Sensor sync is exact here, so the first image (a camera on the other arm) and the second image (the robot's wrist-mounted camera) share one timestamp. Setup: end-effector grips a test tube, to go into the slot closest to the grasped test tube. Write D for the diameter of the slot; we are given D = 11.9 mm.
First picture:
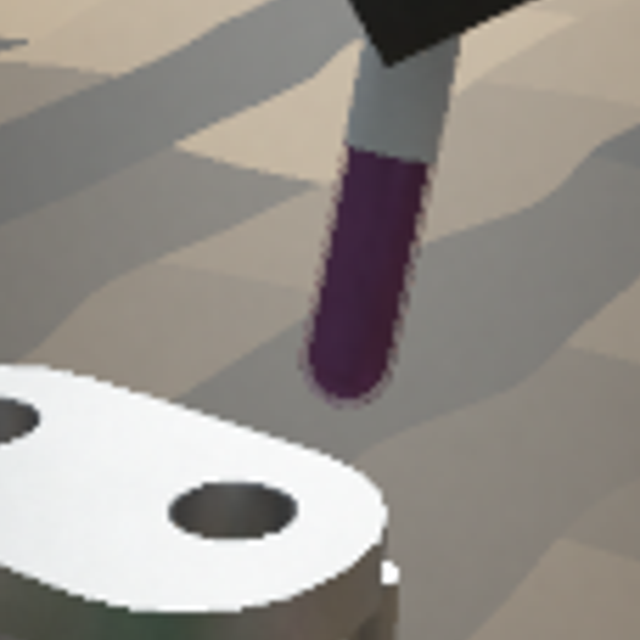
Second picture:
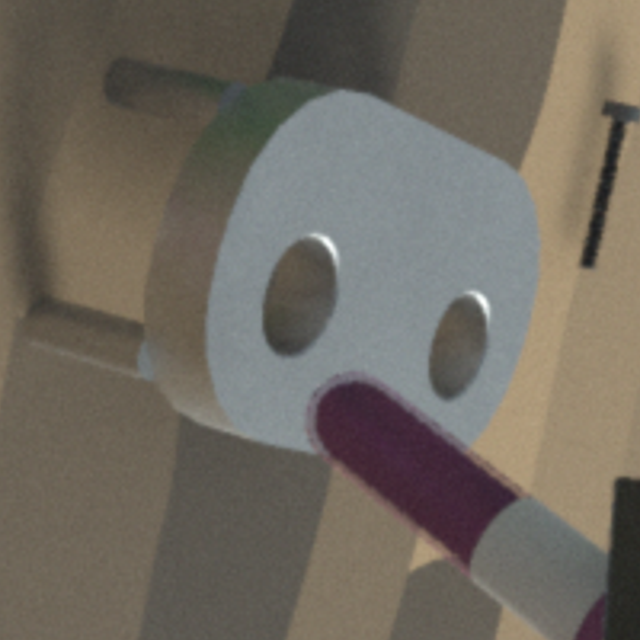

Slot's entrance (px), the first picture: (232, 510)
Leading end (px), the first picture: (337, 405)
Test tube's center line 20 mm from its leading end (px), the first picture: (381, 196)
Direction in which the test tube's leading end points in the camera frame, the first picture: [-0.17, 0.95, 0.27]
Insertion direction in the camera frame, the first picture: [0.07, 0.88, 0.47]
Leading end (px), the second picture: (321, 395)
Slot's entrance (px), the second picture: (302, 296)
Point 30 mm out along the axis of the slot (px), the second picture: (565, 367)
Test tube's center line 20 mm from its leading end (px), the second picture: (472, 513)
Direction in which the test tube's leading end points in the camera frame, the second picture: [-0.75, -0.44, 0.49]
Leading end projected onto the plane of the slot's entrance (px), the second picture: (241, 371)
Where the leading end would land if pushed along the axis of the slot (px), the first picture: (337, 495)
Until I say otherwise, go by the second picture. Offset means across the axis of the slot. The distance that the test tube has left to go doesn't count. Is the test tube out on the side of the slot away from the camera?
No
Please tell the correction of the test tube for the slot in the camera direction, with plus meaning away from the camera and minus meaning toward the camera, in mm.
+6 mm
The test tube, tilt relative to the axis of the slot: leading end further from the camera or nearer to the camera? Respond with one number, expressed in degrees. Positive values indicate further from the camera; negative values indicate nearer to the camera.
1
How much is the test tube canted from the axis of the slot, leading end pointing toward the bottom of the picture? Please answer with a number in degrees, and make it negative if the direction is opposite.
-18
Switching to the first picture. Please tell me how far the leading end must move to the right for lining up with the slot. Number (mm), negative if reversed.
-10
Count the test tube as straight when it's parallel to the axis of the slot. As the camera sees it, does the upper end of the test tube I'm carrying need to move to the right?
No
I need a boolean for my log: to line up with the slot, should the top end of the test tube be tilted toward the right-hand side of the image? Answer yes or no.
no
